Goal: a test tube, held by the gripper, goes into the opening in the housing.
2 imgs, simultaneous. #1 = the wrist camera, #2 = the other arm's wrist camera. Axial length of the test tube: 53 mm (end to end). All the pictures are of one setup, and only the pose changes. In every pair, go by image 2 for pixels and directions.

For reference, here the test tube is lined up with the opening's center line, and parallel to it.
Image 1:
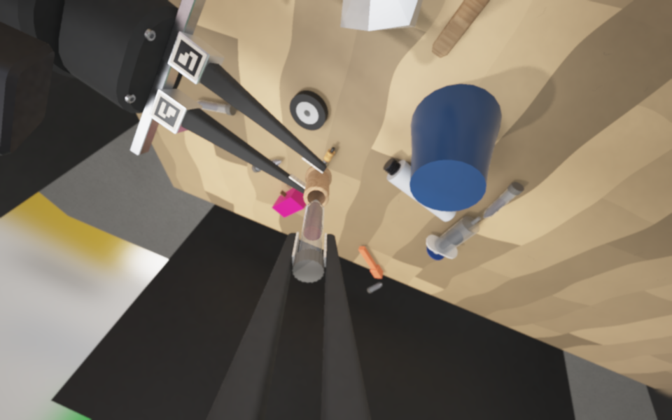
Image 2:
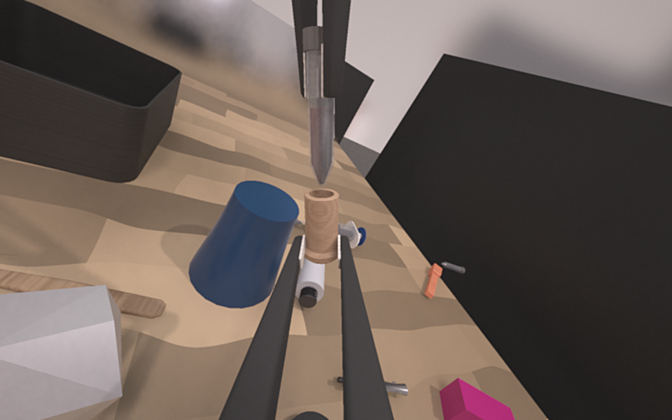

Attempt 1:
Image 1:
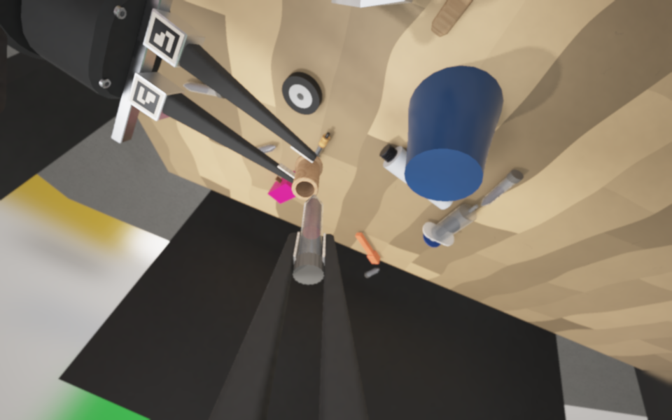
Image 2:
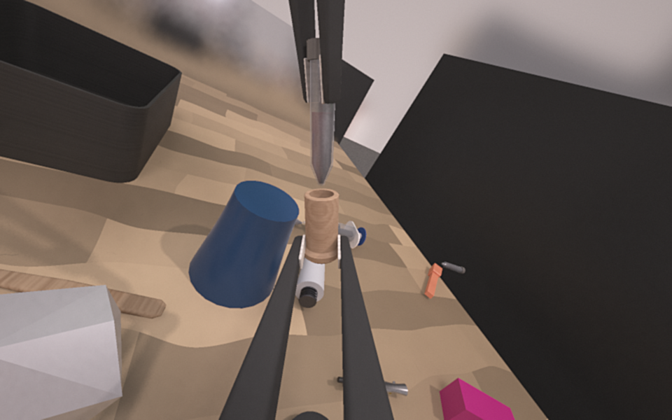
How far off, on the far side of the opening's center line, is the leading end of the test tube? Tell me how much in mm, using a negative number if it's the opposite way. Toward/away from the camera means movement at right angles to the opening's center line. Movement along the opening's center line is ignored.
6
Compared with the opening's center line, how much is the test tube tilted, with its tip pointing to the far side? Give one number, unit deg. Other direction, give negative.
-2
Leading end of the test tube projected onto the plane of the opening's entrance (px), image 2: [321, 189]

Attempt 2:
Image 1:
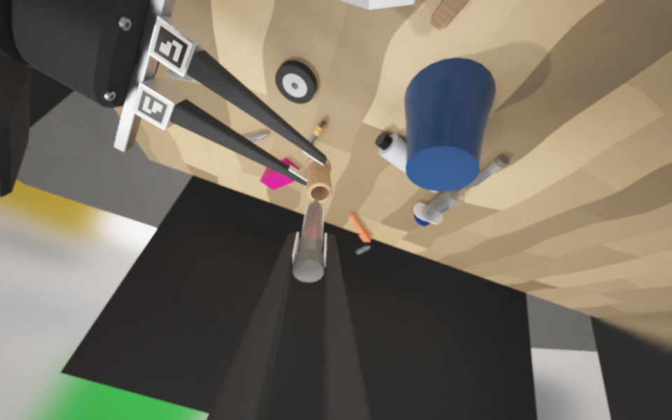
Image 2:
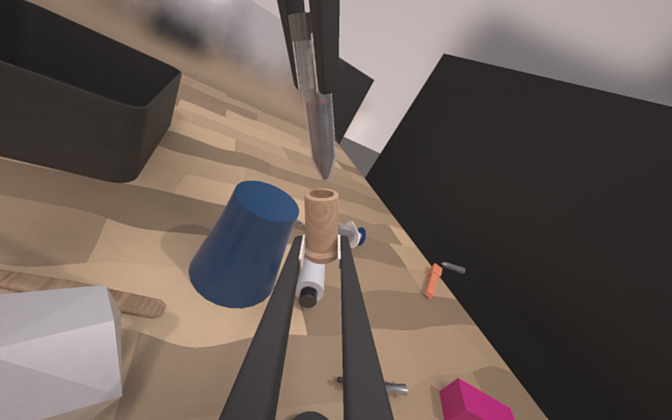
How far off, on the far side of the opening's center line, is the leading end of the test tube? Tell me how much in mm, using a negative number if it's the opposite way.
-2
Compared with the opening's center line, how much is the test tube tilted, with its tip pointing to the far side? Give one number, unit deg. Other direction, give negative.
9
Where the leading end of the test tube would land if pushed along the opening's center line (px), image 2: [325, 195]

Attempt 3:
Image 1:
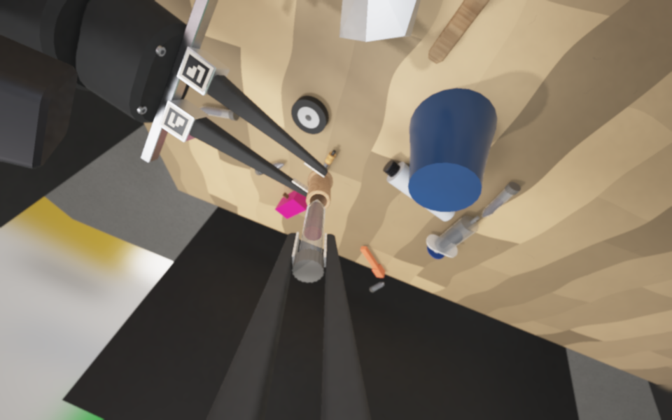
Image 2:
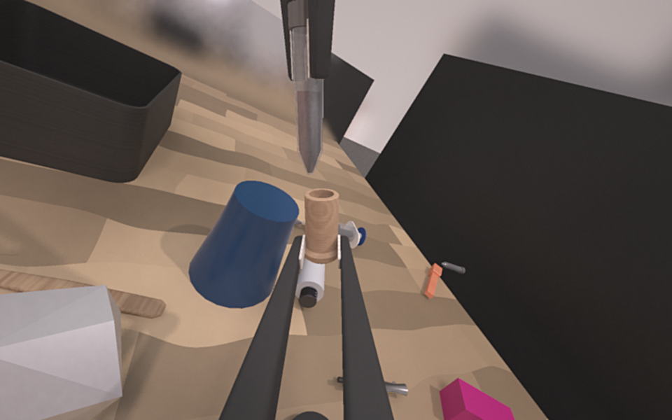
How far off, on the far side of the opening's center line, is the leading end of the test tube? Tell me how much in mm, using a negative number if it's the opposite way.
-3
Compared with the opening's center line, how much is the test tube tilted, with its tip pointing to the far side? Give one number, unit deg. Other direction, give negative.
1
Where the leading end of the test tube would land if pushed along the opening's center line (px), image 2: [310, 196]

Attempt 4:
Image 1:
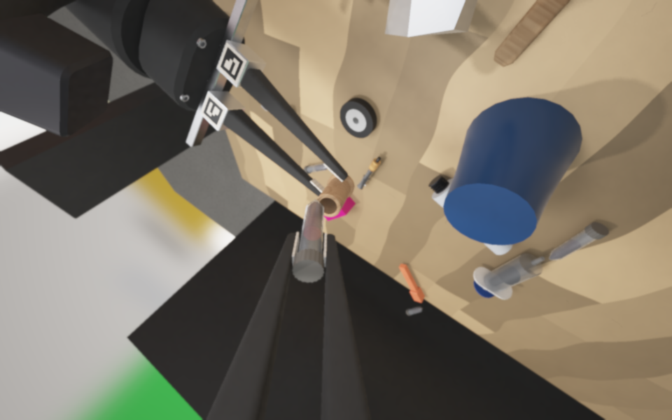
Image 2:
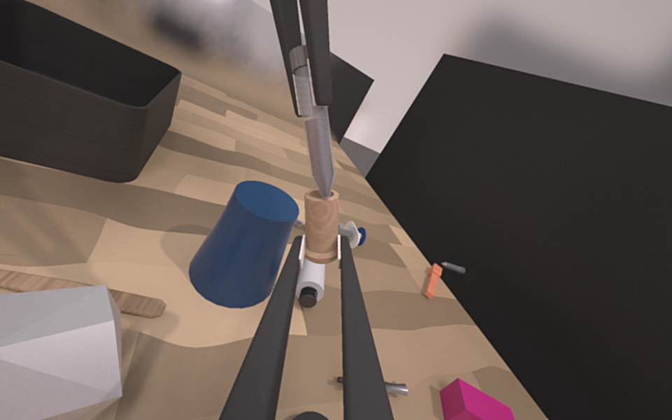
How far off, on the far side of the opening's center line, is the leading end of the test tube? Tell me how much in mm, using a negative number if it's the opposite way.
-7
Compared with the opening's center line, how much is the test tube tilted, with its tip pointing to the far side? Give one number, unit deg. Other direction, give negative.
-15
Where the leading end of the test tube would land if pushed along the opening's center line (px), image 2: [326, 199]
